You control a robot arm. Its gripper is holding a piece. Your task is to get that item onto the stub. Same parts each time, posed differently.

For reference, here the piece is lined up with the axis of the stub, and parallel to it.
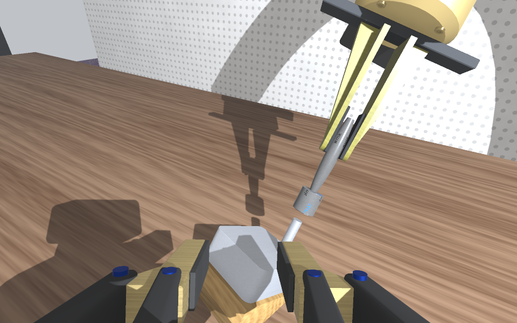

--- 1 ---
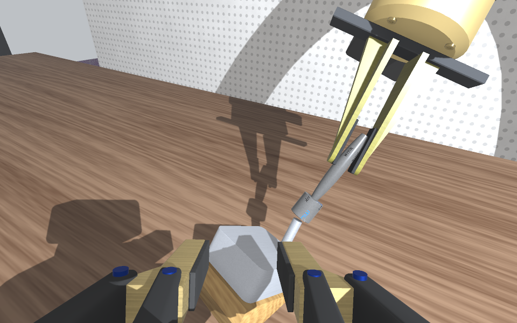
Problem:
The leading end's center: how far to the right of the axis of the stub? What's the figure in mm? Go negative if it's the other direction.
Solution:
0.0
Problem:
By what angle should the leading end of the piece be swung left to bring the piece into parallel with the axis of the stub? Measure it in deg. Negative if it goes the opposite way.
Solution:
-11
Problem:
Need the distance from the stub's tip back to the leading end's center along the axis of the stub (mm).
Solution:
3.0

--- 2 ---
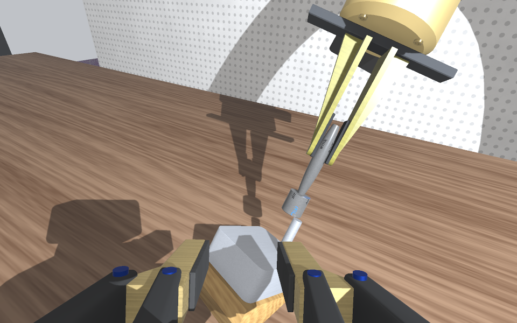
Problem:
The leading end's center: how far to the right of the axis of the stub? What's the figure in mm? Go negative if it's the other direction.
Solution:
-6.4
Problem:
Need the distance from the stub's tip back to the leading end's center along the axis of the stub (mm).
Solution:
0.5

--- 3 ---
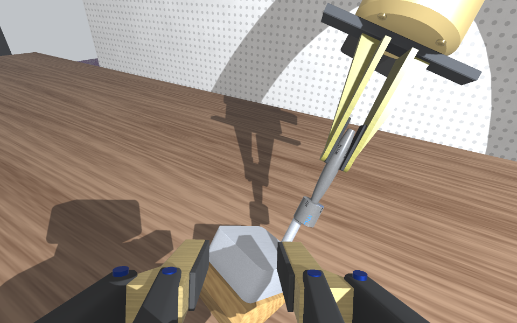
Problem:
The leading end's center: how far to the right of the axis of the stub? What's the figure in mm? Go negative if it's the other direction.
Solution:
3.6
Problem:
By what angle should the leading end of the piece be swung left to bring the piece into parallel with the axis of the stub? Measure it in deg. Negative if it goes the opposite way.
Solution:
0
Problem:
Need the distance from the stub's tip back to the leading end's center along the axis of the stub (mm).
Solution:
1.0

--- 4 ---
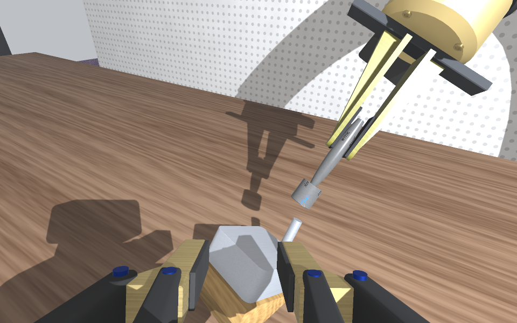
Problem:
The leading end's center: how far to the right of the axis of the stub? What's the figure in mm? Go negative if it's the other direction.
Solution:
-4.1
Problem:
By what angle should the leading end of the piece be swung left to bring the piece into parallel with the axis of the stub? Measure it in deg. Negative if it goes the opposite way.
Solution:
-9
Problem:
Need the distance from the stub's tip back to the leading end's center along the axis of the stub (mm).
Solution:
10.8

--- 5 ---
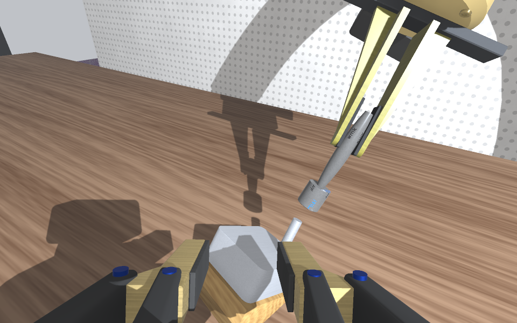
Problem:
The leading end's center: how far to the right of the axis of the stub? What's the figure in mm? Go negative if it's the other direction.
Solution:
1.0
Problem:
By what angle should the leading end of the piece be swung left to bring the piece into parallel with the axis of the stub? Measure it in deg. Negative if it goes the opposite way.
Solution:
-6
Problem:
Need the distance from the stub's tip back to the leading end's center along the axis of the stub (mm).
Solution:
12.8

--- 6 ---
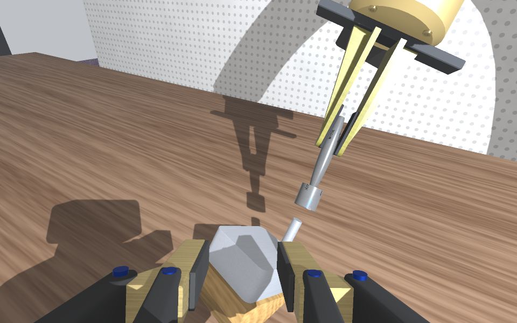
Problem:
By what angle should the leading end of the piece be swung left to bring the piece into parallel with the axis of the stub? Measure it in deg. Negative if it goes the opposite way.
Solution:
5
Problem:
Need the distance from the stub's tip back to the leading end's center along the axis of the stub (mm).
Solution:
9.1

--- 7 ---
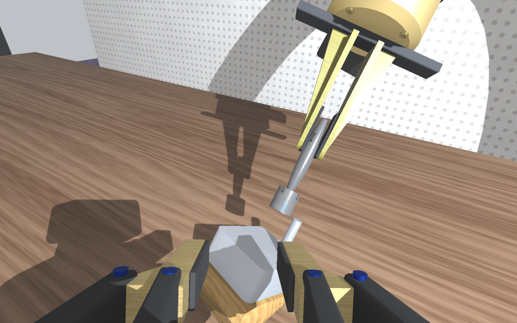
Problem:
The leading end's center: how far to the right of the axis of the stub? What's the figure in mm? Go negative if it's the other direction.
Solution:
-13.0
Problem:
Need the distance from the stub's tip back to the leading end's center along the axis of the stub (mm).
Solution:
1.6
